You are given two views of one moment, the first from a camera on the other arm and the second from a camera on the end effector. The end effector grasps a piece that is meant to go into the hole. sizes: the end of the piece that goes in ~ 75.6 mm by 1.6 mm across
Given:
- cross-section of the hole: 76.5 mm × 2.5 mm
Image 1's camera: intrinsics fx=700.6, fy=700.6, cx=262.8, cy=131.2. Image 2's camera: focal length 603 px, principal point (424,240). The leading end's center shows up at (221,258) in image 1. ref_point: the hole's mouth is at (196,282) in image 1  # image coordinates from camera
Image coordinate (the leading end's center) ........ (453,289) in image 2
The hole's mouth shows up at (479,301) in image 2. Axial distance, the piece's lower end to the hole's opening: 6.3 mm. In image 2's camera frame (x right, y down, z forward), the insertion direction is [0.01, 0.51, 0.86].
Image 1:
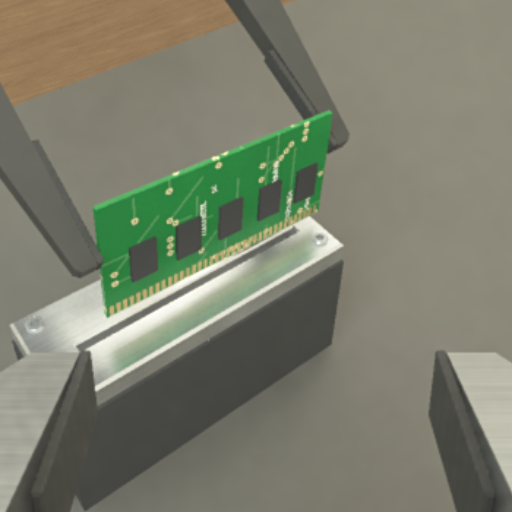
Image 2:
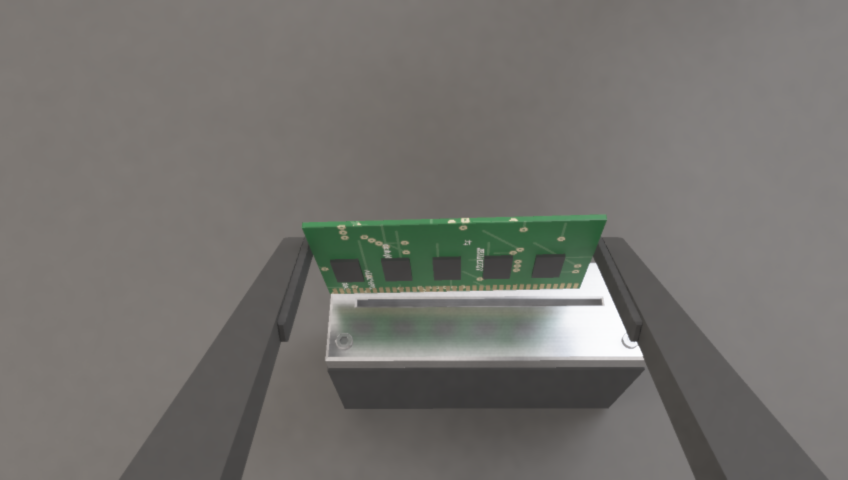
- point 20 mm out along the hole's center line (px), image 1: (194,235)
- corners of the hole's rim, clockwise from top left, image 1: (78,343), (291,227), (296,232), (82,349)
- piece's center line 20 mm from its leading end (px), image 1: (223,208)
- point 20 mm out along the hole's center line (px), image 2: (484,271)
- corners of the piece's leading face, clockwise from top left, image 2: (335,289), (573,284), (574,289), (335,294)
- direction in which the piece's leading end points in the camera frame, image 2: [0.05, 0.51, 0.86]
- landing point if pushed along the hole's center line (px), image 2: (453,298)
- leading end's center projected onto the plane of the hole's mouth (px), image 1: (221,272)
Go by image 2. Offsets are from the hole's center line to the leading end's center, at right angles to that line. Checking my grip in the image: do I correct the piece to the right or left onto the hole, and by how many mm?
Right, 8.2 mm
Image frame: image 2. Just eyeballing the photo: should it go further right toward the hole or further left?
It should go further right.
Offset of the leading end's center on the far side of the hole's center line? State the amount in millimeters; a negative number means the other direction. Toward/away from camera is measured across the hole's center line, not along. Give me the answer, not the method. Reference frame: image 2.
0.0
